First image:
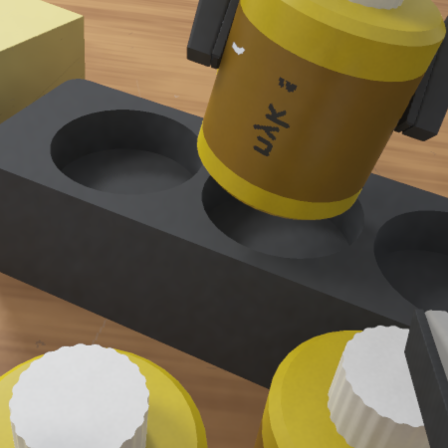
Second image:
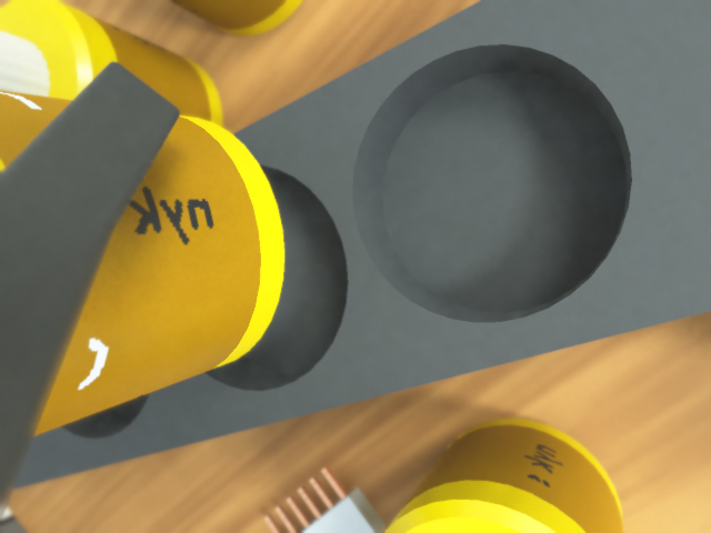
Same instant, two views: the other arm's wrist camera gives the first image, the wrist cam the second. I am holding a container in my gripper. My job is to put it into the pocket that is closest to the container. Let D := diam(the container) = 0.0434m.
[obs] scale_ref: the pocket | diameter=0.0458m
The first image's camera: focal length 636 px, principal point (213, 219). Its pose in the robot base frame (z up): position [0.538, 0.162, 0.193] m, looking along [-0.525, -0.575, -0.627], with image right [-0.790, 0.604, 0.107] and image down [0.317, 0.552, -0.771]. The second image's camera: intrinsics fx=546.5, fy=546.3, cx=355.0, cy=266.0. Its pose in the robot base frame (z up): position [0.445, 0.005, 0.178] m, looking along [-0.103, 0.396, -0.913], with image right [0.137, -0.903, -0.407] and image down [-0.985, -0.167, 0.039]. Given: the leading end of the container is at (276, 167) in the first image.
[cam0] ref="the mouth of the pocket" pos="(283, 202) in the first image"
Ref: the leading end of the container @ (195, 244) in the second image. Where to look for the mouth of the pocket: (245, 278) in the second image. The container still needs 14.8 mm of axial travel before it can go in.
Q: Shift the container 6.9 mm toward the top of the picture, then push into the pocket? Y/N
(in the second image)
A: No. That move goes the wrong way. Swing the container's tail end 4° toward the top of the picture and 8° to the near side, pivoting on its leading end. Move the container 6.9 mm toward the bottom of the picture. Then push it straight in.
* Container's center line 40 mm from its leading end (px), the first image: (336, 25)
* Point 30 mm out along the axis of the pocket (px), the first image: (304, 108)
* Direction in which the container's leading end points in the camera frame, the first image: [-0.26, 0.73, 0.63]
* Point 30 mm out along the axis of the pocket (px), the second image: (128, 290)
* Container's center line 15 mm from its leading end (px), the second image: (120, 252)
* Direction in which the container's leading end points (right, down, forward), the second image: [0.53, -0.12, 0.84]
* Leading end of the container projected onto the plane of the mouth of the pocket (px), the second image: (245, 244)
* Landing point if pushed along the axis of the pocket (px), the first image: (267, 212)
